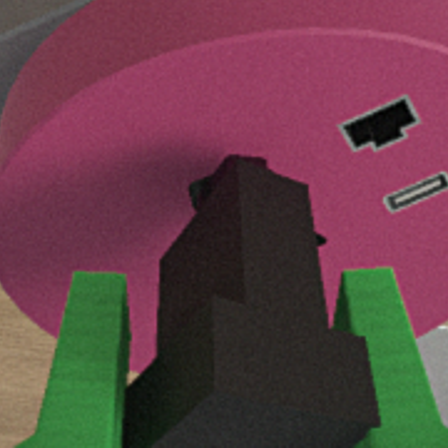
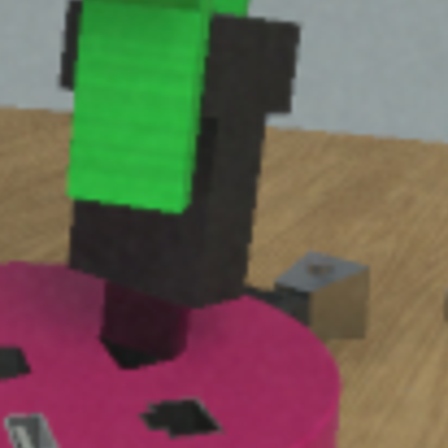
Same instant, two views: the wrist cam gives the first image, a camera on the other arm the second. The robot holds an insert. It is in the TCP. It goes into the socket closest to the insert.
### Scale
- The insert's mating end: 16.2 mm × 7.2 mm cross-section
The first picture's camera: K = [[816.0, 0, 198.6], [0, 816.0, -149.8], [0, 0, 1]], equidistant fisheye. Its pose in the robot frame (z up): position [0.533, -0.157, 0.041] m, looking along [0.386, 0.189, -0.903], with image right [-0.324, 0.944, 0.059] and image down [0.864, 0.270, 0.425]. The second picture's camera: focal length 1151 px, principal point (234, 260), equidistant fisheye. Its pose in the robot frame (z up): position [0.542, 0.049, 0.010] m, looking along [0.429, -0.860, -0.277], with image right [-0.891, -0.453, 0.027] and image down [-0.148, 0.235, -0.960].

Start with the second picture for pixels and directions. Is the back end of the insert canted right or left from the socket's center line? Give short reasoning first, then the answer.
Tip at (147, 346)
20 mm back along its center line: (159, 232)
If it were straight, that would be at (147, 233)
The difference has a component of 11.8 px right
At about 6.01 px/mm, that's 11.8 / 6.01 = 2.0 mm
Its back end leans asin(2.0 / 20) = 6° that way, so its tip points left
=> right

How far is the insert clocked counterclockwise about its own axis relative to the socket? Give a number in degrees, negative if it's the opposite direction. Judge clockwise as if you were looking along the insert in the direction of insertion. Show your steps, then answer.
Across its tip, its midline runs from (114, 334) to (181, 358)
Matched to the socket, that would run from (136, 332) to (159, 360)
So it's rolled about 35° counterclockwise
=> +35
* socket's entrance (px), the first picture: (230, 185)
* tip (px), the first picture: (229, 180)
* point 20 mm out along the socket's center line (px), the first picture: (240, 272)
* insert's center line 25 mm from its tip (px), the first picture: (233, 284)
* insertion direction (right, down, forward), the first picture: [-0.06, -0.43, 0.90]
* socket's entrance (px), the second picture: (133, 349)
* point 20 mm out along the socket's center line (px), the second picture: (133, 236)
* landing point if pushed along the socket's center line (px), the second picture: (147, 350)
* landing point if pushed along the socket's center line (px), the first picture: (228, 177)
